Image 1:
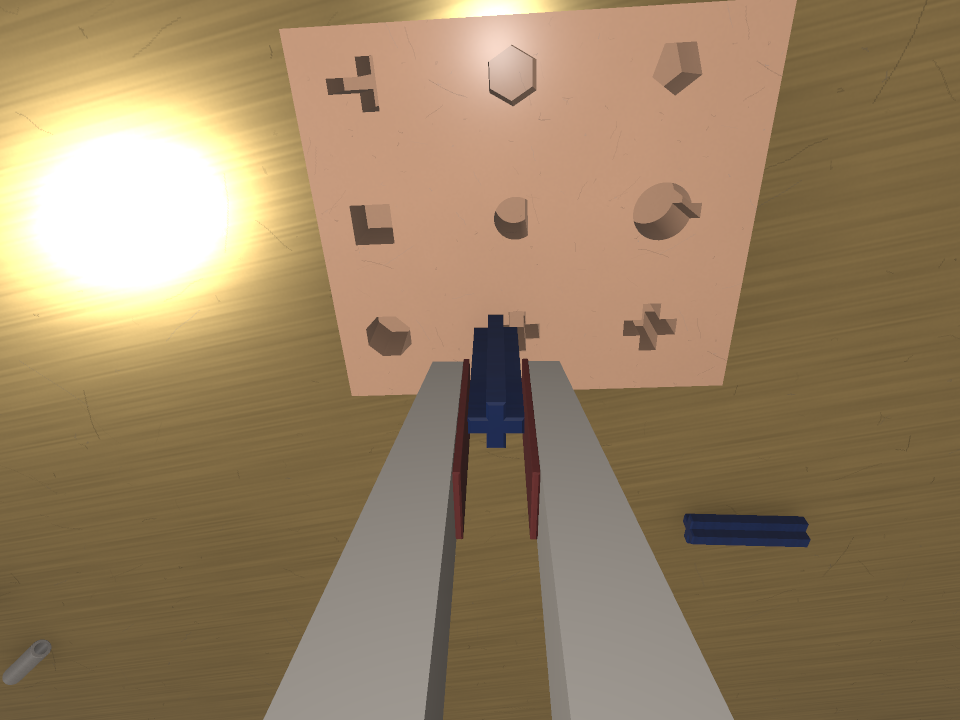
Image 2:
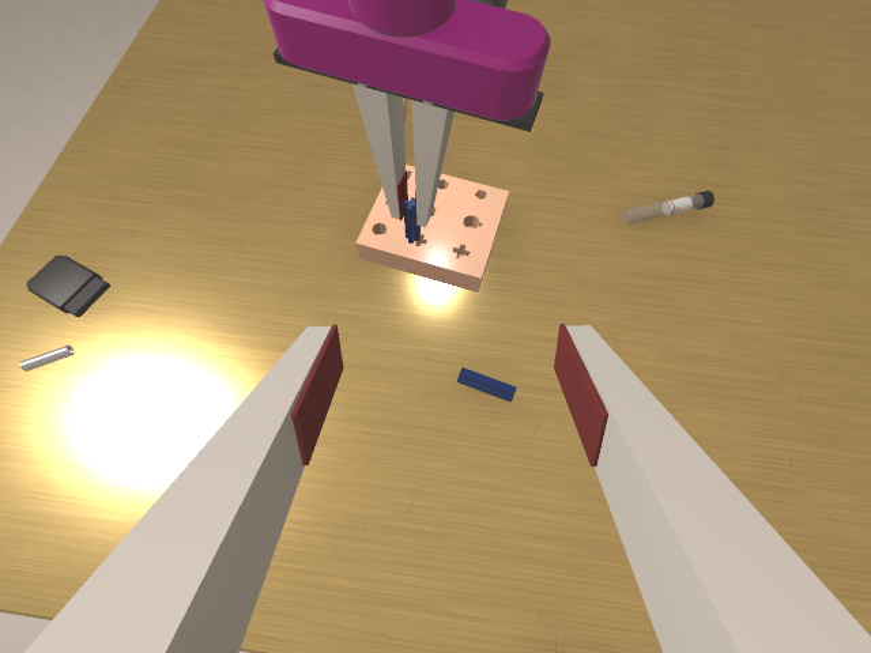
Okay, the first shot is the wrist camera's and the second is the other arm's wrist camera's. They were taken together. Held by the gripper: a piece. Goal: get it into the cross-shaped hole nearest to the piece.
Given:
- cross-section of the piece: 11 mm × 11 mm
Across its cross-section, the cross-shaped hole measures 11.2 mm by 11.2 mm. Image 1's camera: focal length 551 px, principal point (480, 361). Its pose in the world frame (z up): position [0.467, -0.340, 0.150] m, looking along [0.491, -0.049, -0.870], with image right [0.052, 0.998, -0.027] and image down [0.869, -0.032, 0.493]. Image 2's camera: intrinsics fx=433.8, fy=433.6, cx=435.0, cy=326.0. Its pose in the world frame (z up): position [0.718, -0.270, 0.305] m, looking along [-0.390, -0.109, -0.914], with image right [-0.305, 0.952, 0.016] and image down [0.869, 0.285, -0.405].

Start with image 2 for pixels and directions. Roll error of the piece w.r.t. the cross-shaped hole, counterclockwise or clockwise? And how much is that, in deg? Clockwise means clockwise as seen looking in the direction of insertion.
2 degrees clockwise

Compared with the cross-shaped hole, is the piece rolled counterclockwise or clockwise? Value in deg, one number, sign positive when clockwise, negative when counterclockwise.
2

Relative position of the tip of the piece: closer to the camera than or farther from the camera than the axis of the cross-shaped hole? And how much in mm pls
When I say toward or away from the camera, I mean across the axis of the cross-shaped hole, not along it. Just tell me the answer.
2.0 mm farther

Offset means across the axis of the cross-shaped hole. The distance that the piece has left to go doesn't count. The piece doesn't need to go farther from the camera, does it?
No, it doesn't.

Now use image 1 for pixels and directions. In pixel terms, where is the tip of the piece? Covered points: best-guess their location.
(495, 333)

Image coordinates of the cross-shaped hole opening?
(517, 332)

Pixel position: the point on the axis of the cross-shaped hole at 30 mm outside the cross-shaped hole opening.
(522, 395)

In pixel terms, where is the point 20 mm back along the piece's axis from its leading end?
(495, 372)

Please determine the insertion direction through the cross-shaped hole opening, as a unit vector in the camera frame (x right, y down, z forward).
[0.03, -0.49, 0.87]

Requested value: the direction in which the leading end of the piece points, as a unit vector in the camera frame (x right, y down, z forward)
[0.02, -0.49, 0.87]

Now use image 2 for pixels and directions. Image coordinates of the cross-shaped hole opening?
(419, 240)

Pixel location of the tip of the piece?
(413, 238)

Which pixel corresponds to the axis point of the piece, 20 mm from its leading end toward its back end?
(412, 222)

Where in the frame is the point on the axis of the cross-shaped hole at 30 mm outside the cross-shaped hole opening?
(419, 215)

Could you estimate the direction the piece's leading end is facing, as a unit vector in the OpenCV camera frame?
[-0.02, 0.41, 0.91]

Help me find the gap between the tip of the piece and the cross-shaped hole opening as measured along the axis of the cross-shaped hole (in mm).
0.2

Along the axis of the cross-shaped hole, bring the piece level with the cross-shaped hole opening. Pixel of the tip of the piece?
(413, 238)

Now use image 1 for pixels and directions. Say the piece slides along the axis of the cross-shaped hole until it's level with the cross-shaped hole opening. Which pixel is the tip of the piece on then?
(495, 332)
